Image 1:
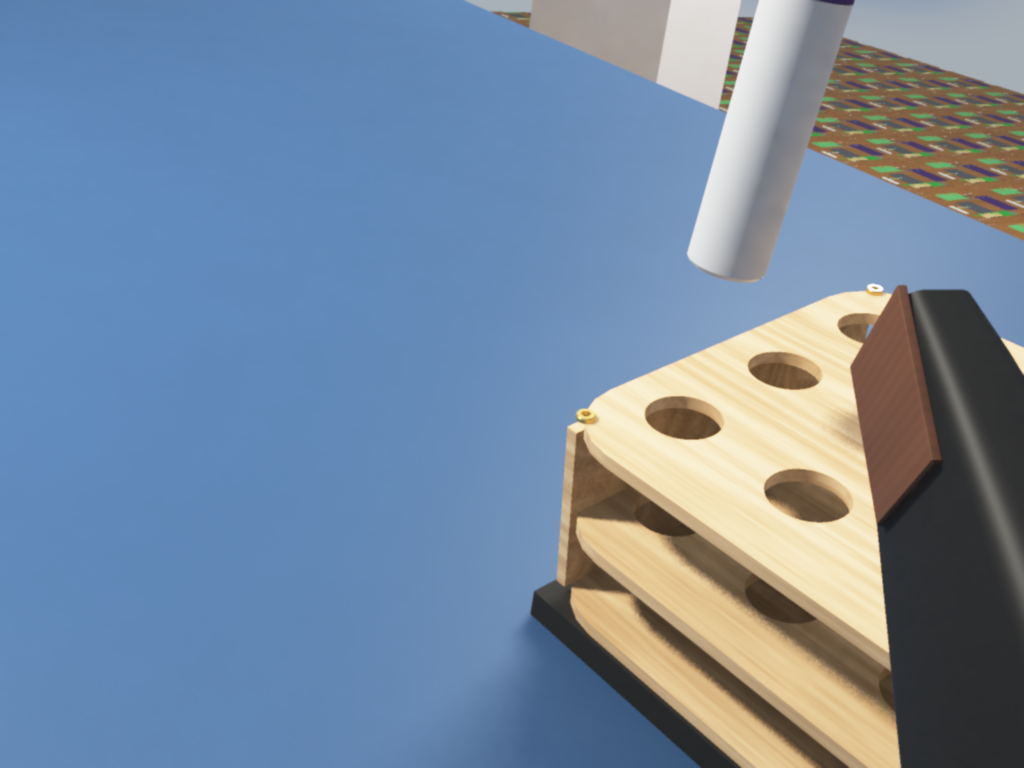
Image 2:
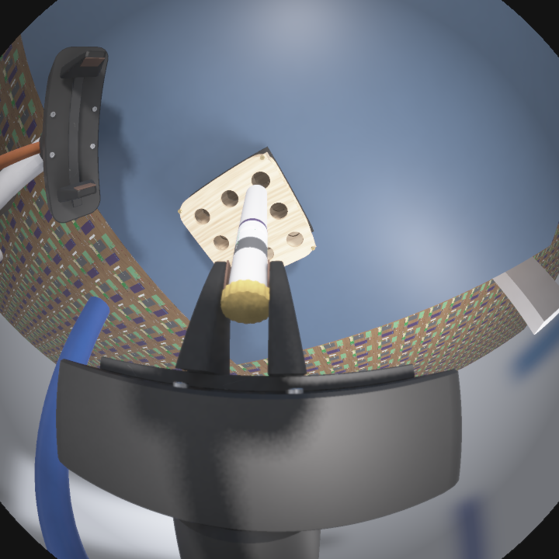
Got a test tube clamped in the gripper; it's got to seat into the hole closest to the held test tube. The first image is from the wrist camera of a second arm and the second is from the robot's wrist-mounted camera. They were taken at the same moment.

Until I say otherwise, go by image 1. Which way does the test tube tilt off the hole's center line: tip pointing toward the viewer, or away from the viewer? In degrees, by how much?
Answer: toward, 6 degrees
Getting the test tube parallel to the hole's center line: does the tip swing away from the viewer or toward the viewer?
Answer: away
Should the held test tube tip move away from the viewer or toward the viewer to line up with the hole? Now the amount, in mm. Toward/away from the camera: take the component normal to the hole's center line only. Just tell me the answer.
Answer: toward, 1.0 mm
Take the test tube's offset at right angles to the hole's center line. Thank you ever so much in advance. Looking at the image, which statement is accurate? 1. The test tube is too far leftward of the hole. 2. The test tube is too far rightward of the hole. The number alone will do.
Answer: 2
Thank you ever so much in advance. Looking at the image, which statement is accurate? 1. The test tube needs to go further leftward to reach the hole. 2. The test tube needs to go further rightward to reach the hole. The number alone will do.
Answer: 1
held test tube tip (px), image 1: (725, 267)
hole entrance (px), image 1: (684, 417)
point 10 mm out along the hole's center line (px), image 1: (689, 378)
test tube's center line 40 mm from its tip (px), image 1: (785, 70)
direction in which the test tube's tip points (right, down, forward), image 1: [-0.19, 0.86, 0.47]
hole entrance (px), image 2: (260, 180)
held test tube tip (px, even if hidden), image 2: (256, 194)
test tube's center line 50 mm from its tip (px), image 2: (253, 227)
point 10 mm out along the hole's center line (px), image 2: (259, 182)
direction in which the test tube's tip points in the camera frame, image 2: [-0.05, -0.70, 0.71]
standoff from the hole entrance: 36.8 mm
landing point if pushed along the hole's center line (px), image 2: (260, 185)
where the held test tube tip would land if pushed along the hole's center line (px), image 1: (703, 417)
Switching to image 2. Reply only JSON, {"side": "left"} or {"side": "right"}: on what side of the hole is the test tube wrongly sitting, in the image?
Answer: {"side": "left"}
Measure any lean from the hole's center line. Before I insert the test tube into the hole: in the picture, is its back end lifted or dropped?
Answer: Dropped
